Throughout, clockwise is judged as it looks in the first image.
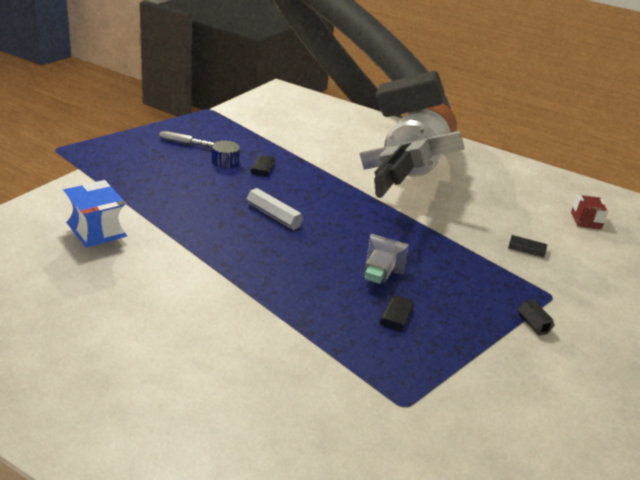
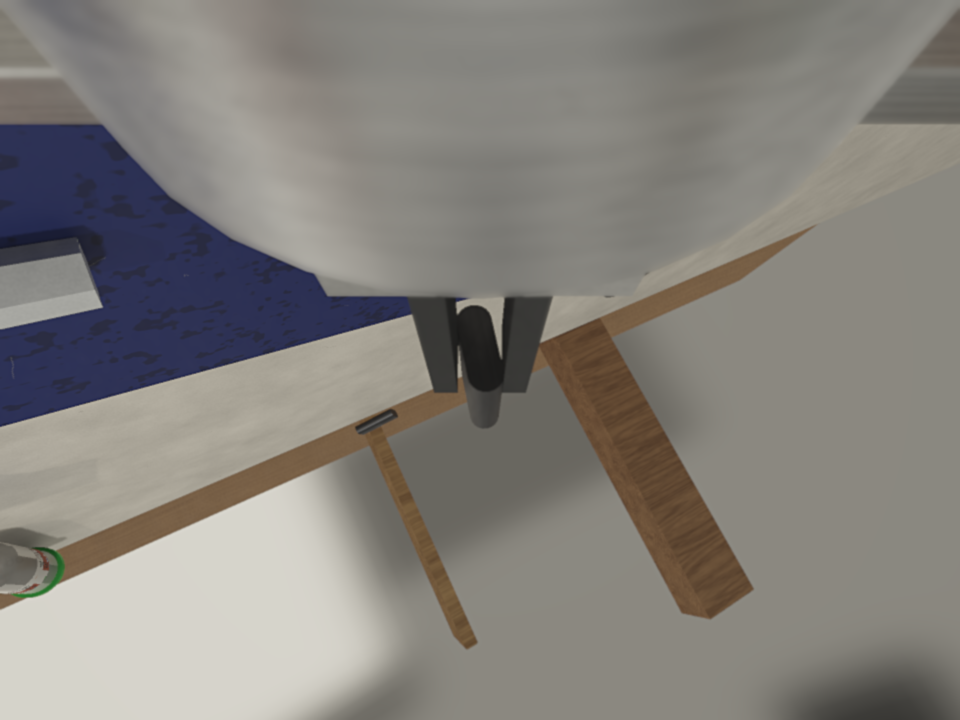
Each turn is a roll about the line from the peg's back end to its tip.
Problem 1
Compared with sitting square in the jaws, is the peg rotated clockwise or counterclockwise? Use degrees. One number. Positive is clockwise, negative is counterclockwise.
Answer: 11
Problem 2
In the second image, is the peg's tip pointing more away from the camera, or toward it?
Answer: Away
